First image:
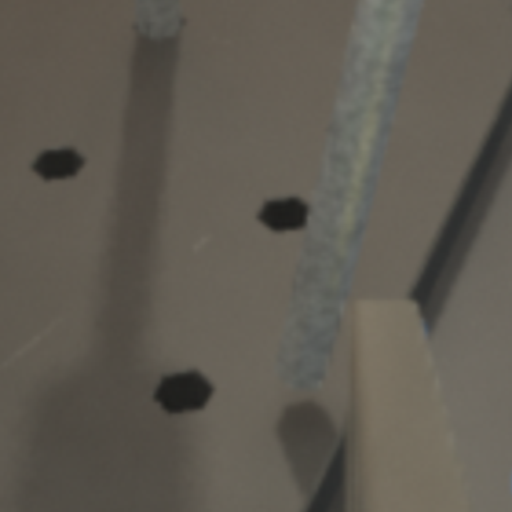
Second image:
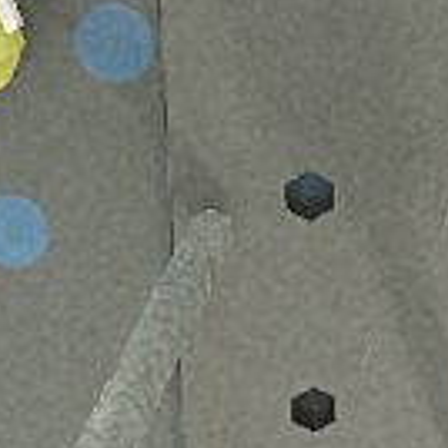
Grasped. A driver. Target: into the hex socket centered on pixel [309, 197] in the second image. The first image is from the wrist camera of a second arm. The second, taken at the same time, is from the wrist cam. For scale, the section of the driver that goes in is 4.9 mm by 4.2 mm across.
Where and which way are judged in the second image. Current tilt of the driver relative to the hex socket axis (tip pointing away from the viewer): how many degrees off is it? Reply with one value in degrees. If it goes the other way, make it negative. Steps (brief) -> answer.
Tip at [213, 228]
30 mm back along its center line: [144, 368]
If it were straight, that would be at [199, 326]
The difference has a component of 49.1 px away from the viewer
At about 10.01 px/mm, that's 49.1 / 10.01 = 4.9 mm
Its tail end leans asin(4.9 / 30) = 9° that way, so its tip points toward the viewer
Final answer: -9
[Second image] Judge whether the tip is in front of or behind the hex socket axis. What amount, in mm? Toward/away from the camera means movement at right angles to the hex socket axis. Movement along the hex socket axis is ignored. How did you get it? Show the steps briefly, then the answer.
The second image: tip at [213, 228], hex socket at [309, 197]
The first image: tip at [300, 375], hex socket at [182, 390]
Let g be the gap along the axis, d the offset away from the second image's camera, and s the offset to the right in the second image
s ≈ -10.1 mm
In the second image it looks 3.2 mm out along the axis: 0.28 g + 0.95 d + 0.08 s = 3.2
In the first image it looks 0.2 mm out along the axis: 0.7 g + 0.6 d + 0.38 s = 0.2
Solving: g = 2.9 mm, d = 3.4 mm
Final answer: behind, 3.4 mm
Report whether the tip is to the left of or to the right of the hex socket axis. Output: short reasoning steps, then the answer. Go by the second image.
Tip at [213, 228], hex socket at [309, 197]
Gap along the axis ≈ 2.9 mm
Pushed straight in, it lands at [214, 219]
Its miss has a component of 93.7 px to the left
Scale that way ≈ 9.31 px/mm
Offset = 93.7 / 9.31 = 10.1 mm
Final answer: left
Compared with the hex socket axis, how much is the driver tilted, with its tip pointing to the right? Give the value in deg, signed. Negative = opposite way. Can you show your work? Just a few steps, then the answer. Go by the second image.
Tip at [213, 228]
30 mm back along its center line: [144, 368]
If it were straight, that would be at [199, 326]
The difference has a component of 53.0 px to the left
At about 10.91 px/mm, that's 53.0 / 10.91 = 4.9 mm
Its tail end leans asin(4.9 / 30) = 9° that way, so its tip points to the right
Final answer: 9
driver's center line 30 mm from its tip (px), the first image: [368, 91]
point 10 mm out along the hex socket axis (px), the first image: [174, 307]
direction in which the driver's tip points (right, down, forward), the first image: [-0.18, 0.84, 0.52]
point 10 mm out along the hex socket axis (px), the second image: [310, 225]
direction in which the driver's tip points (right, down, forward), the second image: [0.11, -0.57, 0.82]
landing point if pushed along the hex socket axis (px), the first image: [301, 398]
